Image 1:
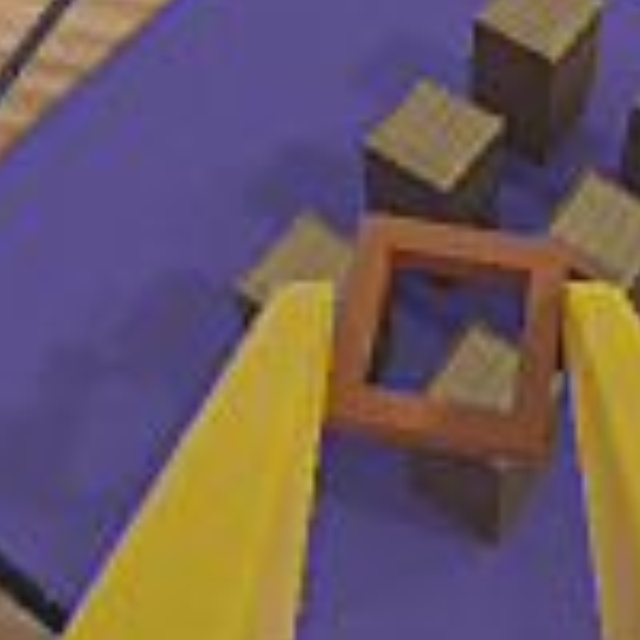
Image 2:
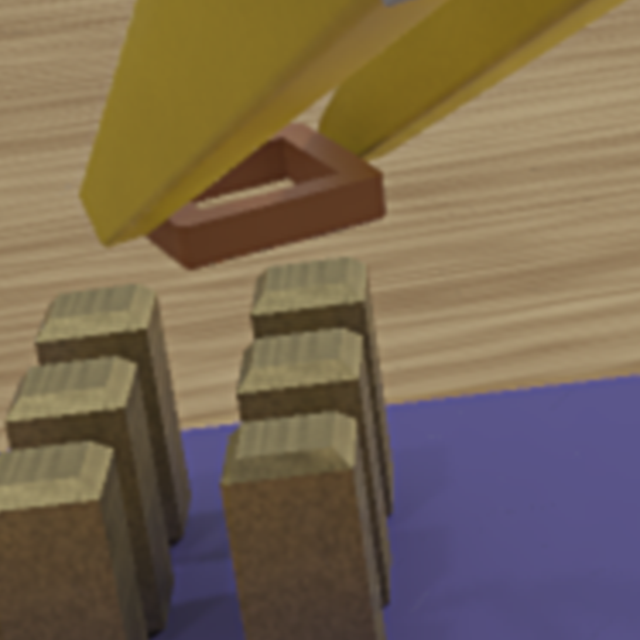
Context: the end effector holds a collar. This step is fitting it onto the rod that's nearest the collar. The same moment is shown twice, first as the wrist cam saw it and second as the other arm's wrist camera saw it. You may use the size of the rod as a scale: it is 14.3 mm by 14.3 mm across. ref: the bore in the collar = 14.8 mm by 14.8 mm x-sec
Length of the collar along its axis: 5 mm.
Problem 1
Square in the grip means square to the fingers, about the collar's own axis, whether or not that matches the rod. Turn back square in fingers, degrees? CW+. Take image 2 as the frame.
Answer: -10°
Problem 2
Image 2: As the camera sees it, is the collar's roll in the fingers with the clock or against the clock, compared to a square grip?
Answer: with the clock
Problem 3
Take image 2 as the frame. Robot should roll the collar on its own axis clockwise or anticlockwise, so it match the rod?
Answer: clockwise
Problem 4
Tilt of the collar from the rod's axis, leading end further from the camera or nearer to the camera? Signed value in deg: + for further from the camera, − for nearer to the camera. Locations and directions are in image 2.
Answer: 3
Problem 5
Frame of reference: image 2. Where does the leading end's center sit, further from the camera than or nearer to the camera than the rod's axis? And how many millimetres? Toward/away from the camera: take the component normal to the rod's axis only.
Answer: Nearer, 9.2 mm
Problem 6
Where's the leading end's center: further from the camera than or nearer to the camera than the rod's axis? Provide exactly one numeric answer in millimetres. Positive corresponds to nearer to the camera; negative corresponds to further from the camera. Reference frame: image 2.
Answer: 9.2
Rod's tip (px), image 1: [487, 382]
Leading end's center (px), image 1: [447, 343]
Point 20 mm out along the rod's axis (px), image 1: [492, 305]
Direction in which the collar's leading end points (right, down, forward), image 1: [0.00, 0.57, 0.82]
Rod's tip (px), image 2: [286, 434]
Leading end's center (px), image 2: [248, 215]
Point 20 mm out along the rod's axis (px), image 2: [259, 255]
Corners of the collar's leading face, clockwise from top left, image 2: [112, 213], [305, 163], [391, 218], [186, 273]
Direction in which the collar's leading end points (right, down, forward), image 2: [0.13, 0.84, 0.53]
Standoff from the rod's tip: 27.0 mm
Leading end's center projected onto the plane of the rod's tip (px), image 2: [286, 466]
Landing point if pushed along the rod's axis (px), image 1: [446, 445]
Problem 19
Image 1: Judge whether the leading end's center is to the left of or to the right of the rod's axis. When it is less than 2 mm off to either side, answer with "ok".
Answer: Left
